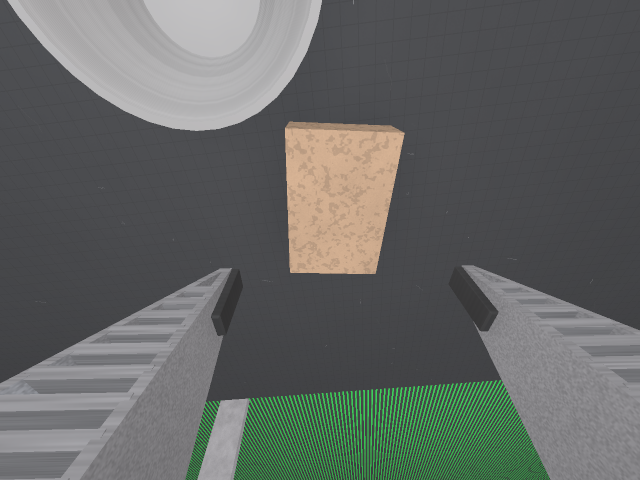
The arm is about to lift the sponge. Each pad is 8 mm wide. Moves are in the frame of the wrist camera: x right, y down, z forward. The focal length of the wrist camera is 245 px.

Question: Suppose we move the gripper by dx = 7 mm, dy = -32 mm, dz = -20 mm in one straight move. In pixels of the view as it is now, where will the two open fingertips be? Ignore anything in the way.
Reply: (243, 158) and (522, 157)

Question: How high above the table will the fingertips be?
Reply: 95 mm

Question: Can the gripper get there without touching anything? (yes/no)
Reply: yes
